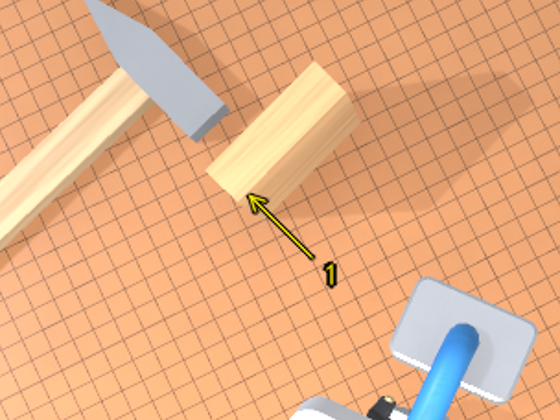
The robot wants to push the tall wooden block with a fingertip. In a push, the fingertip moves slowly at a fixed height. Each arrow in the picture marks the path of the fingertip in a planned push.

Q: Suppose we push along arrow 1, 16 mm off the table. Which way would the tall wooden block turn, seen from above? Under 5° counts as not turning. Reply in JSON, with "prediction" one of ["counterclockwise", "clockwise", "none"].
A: {"prediction": "clockwise"}
